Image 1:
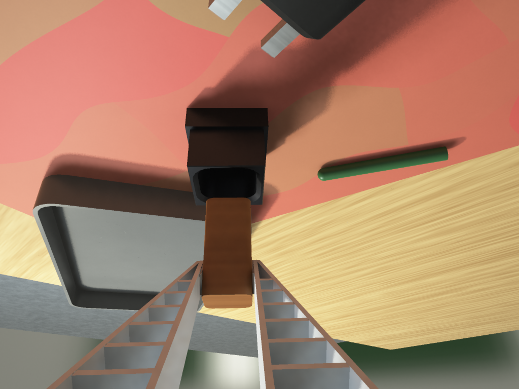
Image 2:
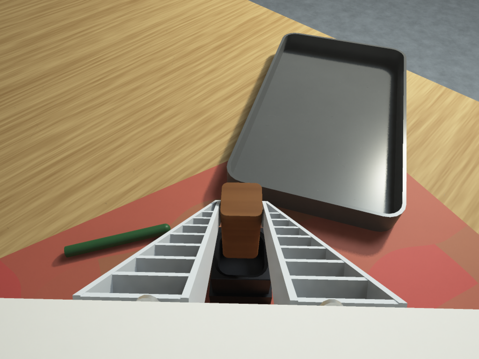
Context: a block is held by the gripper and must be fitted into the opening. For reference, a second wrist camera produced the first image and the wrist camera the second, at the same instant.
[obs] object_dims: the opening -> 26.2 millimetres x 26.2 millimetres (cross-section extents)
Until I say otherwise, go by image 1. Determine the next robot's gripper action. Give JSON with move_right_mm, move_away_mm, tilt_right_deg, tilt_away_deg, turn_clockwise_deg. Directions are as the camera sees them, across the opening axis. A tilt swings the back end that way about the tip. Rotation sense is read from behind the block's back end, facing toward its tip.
{"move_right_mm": -0.6, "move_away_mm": 0.0, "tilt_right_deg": 0, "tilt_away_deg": 0, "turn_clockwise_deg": 0}
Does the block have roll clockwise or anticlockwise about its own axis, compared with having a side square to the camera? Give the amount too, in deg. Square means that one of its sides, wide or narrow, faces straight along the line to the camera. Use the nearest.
3° anticlockwise
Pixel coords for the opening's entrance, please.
[227, 187]
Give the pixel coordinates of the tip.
[229, 208]
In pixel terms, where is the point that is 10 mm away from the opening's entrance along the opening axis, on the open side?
[227, 206]
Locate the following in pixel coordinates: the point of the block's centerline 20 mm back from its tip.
[228, 250]
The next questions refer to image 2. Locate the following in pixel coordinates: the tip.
[240, 242]
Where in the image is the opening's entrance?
[241, 251]
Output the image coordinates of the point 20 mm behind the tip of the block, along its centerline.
[241, 223]
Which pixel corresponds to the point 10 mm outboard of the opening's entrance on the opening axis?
[241, 243]
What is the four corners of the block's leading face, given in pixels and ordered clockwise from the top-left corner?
[224, 227], [257, 228], [258, 258], [222, 257]
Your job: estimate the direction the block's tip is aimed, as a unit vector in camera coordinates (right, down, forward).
[-0.01, 0.63, 0.78]
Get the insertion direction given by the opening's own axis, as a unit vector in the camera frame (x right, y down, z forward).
[-0.01, 0.63, 0.78]
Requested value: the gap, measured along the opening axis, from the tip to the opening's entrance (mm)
11.0
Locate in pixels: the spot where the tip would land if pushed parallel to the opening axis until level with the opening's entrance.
[240, 251]
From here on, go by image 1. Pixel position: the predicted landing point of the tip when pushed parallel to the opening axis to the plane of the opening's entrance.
[229, 187]
